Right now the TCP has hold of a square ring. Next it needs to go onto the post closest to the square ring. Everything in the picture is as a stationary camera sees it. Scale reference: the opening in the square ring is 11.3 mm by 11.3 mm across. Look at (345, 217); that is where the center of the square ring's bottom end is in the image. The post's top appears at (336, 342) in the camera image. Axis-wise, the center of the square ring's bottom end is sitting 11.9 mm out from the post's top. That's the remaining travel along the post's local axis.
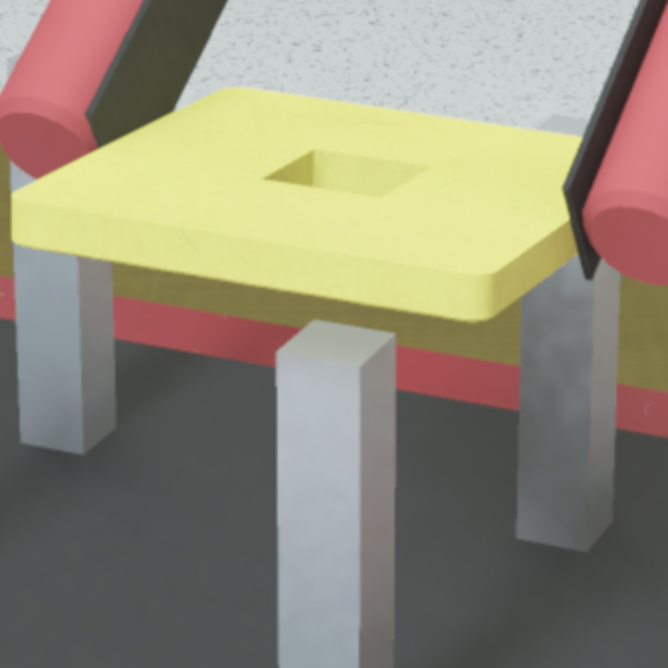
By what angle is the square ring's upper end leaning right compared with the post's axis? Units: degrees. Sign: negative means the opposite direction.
+2
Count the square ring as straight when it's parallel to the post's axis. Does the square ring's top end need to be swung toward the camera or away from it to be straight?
The top end needs to be swung toward the camera.
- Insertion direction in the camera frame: [-0.01, 0.92, 0.38]
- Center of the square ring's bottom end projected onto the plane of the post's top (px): (345, 342)
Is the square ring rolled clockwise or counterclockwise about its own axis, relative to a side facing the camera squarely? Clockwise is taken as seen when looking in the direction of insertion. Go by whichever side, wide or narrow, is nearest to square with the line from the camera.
Clockwise
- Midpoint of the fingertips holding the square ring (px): (335, 197)
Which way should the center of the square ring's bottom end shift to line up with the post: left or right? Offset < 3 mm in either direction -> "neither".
neither
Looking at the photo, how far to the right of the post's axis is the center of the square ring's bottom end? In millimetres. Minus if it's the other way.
+0.7
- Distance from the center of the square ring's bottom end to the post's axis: 0.7 mm
